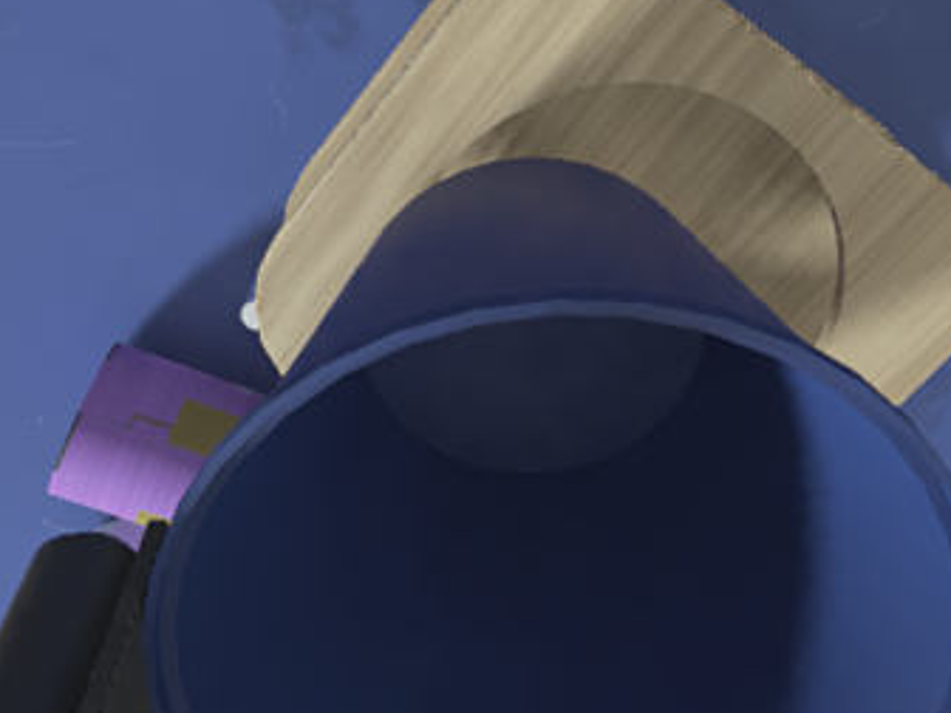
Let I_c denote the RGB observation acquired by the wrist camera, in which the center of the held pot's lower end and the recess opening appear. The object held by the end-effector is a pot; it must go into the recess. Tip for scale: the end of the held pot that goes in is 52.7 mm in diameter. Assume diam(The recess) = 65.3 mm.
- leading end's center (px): (531, 324)
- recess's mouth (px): (624, 291)
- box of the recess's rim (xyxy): [404, 82, 843, 475]
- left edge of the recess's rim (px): (409, 330)
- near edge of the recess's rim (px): (588, 86)
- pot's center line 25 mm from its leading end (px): (542, 429)
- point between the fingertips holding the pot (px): (558, 576)
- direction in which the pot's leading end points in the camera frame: [0.00, -0.31, 0.95]
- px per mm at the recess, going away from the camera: 6.0
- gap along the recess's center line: 2.9 mm
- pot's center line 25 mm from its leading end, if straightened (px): (542, 429)
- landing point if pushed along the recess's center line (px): (530, 314)

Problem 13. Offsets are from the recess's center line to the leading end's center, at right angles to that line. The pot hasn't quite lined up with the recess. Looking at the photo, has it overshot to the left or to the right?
It has overshot to the left.

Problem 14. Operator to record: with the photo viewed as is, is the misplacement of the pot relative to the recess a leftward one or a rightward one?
Leftward

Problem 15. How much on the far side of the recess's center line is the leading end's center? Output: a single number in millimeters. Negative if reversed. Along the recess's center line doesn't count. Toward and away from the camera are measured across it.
0.9
